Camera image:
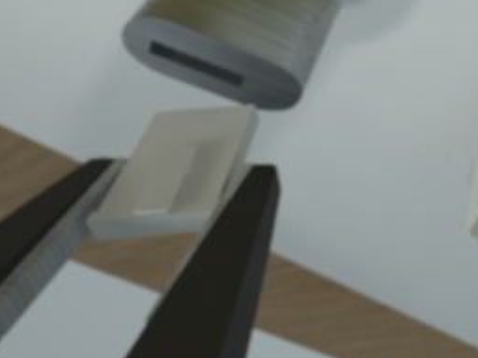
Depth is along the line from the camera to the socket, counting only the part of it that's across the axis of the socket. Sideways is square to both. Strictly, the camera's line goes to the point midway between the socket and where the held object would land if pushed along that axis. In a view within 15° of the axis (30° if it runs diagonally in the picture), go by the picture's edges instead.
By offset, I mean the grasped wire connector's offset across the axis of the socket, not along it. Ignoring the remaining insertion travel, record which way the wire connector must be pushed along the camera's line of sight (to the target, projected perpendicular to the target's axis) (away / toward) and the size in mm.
Toward, 3 mm
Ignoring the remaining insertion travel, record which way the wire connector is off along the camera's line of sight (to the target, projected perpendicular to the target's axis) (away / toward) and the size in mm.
Away, 3 mm
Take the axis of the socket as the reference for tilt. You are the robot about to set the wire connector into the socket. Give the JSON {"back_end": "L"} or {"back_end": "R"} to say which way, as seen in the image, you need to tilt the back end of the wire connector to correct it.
{"back_end": "L"}
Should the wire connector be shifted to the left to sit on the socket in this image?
Yes
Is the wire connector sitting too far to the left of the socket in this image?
No
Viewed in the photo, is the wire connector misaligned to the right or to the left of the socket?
Right
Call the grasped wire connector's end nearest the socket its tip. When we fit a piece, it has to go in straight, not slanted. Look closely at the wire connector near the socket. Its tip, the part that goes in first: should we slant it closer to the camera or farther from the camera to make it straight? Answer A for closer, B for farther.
A
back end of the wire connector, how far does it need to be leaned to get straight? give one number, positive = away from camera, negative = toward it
+16°
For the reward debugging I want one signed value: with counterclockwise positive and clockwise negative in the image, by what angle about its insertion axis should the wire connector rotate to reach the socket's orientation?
-31°
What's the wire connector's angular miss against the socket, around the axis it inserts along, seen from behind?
31 degrees counterclockwise
